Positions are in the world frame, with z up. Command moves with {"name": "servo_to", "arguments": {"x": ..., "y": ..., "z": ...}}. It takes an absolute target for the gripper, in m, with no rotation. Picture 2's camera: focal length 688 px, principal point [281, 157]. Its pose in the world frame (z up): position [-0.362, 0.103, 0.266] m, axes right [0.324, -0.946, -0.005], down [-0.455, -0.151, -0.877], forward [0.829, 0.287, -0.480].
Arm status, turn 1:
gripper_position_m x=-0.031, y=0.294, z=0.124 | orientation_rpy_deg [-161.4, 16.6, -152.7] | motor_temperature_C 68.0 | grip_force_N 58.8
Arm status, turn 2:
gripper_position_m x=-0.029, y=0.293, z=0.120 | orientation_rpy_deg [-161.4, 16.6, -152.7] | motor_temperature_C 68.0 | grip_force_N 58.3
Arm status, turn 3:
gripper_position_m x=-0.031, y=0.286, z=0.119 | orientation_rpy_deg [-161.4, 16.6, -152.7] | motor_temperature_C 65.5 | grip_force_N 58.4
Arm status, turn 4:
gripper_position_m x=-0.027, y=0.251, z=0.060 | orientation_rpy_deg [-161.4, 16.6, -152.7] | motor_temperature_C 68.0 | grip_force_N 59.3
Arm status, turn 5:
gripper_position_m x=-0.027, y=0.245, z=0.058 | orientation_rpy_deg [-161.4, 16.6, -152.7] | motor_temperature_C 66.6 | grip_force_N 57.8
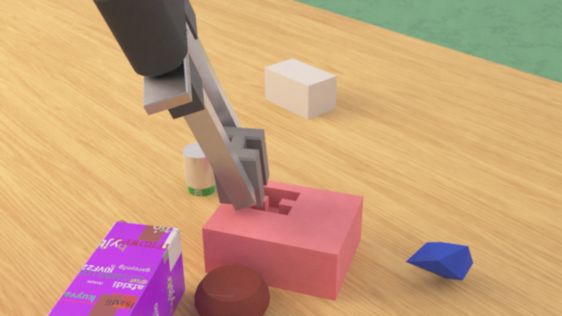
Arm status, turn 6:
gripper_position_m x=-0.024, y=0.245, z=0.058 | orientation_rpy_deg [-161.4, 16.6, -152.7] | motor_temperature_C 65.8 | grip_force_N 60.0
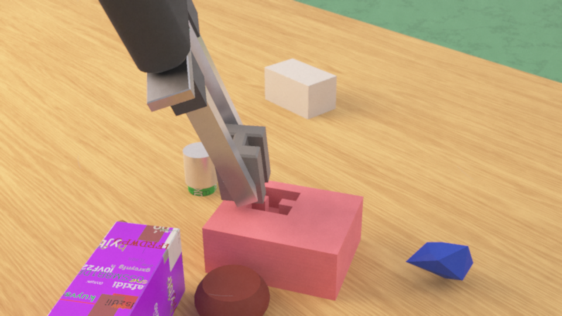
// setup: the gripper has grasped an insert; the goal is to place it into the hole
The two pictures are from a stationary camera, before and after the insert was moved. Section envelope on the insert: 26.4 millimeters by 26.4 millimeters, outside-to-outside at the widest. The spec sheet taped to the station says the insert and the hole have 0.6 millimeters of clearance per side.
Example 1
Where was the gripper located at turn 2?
x=-0.029, y=0.293, z=0.120

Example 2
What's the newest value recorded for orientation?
[-161.4, 16.6, -152.7]

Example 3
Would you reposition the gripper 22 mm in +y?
{"name": "servo_to", "arguments": {"x": -0.024, "y": 0.267, "z": 0.058}}
